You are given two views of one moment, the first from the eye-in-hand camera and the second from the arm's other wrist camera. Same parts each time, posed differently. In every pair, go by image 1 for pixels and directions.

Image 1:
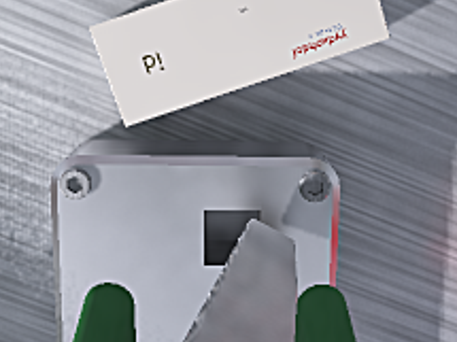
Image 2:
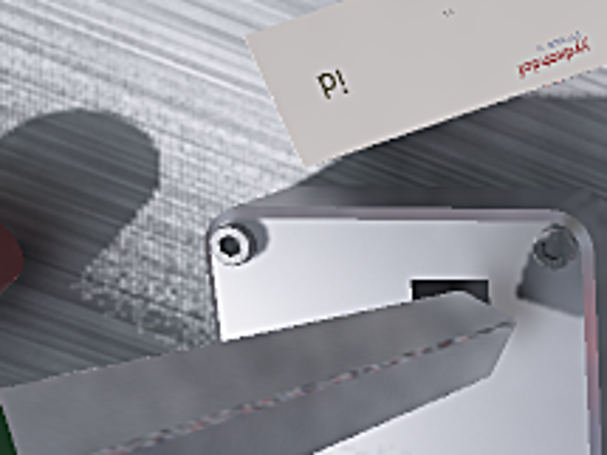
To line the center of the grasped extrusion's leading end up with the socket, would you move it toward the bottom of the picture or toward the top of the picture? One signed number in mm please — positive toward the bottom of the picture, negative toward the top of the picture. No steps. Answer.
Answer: -0.5
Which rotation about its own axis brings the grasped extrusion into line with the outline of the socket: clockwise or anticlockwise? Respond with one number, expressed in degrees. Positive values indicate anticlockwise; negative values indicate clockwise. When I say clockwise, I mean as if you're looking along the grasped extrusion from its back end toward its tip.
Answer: 27
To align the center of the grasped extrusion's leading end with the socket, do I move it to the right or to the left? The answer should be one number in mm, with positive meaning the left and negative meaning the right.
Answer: 5.6
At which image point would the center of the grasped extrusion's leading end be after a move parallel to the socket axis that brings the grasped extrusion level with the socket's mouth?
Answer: (259, 240)
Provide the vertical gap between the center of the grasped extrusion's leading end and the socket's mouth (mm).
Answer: 8.7

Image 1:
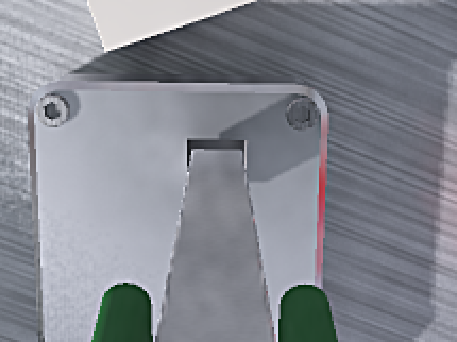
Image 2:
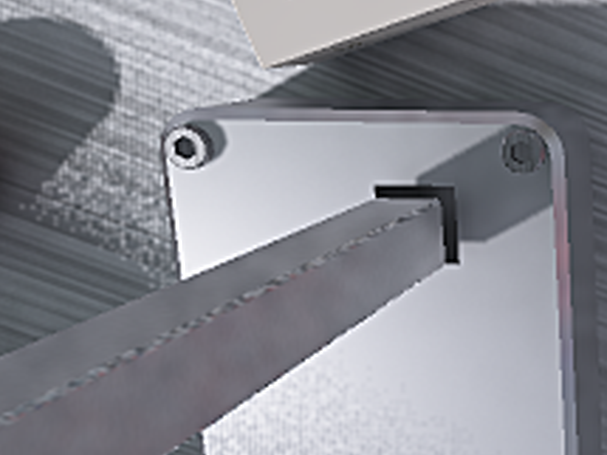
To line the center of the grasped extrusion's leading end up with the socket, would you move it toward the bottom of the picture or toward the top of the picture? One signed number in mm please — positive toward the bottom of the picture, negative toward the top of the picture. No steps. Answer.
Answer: -0.4
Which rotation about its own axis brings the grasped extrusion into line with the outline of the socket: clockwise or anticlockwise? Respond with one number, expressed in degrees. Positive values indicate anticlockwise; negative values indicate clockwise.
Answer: 0
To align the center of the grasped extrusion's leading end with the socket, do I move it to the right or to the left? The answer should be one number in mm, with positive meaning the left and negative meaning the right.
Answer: 0.0
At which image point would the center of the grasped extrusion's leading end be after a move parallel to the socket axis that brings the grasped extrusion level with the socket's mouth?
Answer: (217, 171)
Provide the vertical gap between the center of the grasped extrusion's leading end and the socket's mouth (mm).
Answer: 4.3

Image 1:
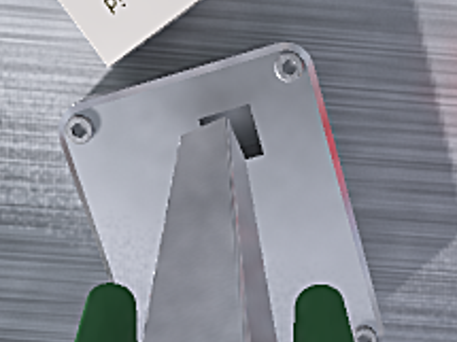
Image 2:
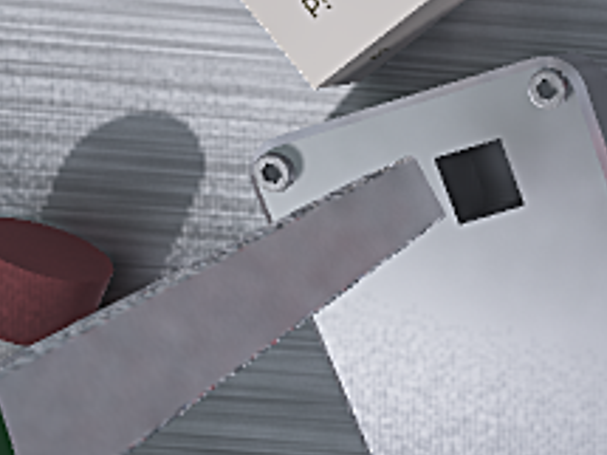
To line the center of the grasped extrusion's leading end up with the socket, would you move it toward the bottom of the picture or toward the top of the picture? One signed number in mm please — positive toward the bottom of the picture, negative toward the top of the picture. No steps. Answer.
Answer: 1.2
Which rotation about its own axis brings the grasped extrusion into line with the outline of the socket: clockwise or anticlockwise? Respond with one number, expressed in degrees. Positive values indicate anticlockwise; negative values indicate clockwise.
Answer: -7
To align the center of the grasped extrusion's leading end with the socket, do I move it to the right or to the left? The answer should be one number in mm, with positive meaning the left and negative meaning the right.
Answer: -3.9
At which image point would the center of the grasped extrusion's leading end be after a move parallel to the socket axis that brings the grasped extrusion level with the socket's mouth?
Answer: (214, 131)
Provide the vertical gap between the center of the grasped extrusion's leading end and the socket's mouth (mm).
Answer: 28.7
